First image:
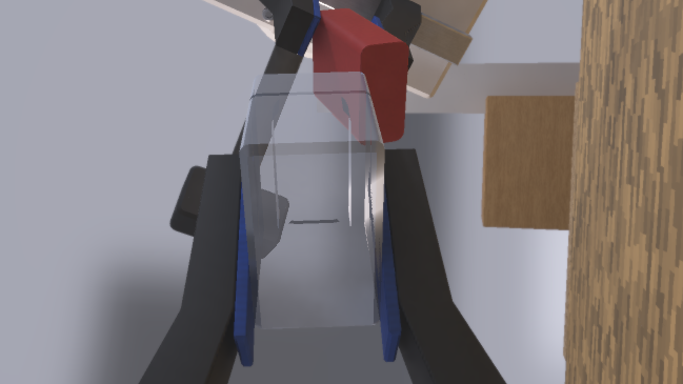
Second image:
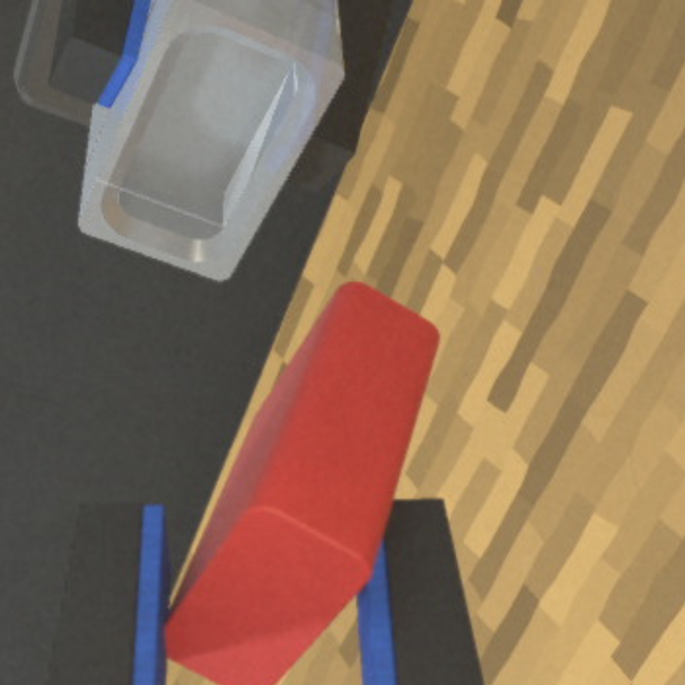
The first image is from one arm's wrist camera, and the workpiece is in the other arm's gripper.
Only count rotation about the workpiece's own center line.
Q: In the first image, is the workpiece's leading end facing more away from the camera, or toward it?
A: Toward
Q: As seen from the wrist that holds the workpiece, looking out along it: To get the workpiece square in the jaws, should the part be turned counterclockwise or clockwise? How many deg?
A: Counterclockwise, 26°
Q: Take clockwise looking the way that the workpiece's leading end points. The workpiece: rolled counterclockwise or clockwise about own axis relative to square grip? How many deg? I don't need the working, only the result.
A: Clockwise, 26°
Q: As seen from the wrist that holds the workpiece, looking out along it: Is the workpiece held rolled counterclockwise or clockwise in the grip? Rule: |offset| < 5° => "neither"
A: Clockwise
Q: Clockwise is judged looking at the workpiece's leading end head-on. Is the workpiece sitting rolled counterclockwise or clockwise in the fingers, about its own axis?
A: Counterclockwise
